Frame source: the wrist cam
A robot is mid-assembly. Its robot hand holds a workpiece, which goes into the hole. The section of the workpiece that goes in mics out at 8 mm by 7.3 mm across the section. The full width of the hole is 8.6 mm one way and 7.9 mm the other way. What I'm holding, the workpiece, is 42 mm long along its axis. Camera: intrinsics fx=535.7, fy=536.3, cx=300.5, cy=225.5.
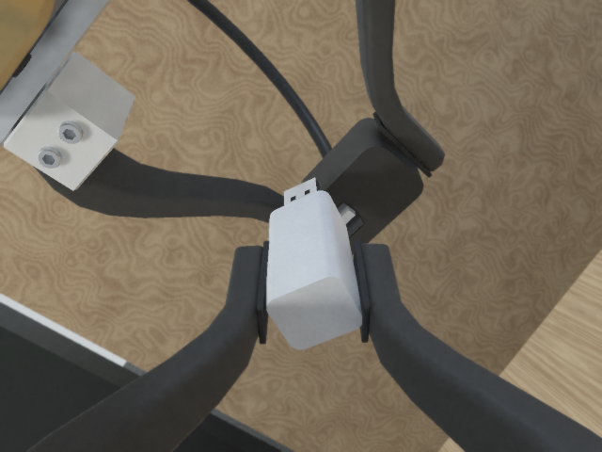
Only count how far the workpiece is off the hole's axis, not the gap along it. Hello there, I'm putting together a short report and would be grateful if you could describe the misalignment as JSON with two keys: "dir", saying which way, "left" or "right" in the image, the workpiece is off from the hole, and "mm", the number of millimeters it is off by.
{"dir": "left", "mm": 8}

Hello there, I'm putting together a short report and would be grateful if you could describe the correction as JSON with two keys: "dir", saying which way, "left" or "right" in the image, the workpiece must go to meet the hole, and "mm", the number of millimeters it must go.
{"dir": "right", "mm": 8}

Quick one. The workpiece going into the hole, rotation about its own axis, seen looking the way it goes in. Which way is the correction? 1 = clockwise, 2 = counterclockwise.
2

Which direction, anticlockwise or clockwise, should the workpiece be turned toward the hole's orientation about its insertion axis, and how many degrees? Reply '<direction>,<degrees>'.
anticlockwise,23.7

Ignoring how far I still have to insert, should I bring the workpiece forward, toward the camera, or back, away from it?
I should bring it back.

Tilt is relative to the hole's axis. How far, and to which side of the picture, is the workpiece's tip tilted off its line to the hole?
1.9° to the left

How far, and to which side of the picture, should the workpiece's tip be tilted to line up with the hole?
1.9° to the right

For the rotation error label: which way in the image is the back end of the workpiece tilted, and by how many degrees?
Right, 1.9°

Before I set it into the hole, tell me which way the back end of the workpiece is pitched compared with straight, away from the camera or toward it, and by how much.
Toward the camera by 1.9°

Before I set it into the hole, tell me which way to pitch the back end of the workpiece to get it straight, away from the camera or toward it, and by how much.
Away from the camera by 1.9°

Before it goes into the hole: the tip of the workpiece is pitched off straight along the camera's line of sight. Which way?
Away from the lens
